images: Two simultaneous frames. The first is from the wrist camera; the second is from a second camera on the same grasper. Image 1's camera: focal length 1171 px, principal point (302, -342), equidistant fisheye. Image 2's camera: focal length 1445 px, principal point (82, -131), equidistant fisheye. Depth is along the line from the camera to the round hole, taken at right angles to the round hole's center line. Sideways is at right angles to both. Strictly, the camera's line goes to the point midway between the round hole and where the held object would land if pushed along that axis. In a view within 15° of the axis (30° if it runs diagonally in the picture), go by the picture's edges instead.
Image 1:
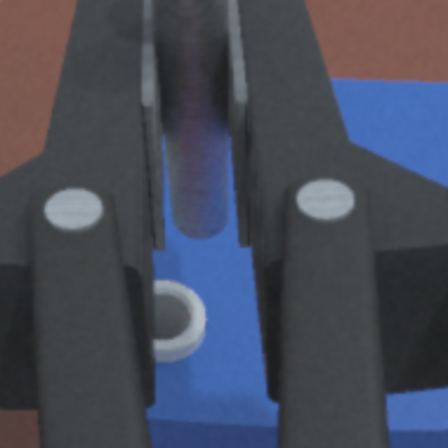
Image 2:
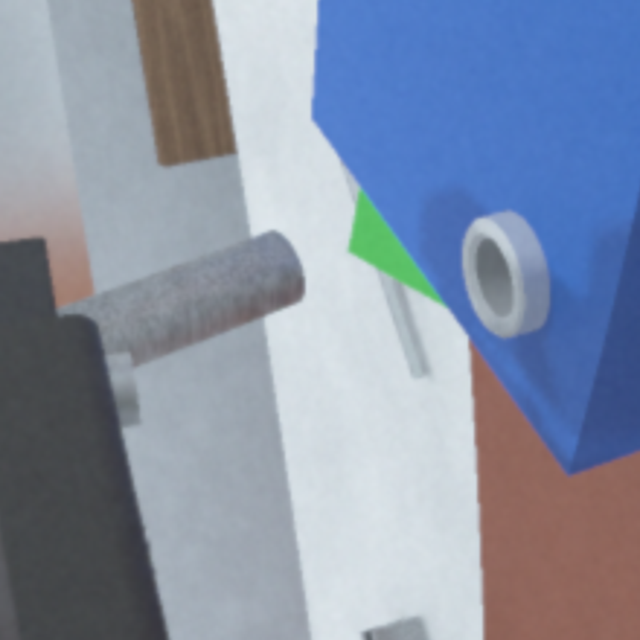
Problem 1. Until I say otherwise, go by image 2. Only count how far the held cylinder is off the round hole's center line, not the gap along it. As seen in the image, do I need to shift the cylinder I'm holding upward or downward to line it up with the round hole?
downward

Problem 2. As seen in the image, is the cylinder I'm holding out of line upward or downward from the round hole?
upward

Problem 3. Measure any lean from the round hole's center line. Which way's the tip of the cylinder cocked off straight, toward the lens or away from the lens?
Away

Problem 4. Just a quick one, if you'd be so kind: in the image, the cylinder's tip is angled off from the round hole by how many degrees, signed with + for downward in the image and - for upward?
-8°

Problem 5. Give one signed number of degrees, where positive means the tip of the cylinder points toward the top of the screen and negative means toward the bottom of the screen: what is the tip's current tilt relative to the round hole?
8
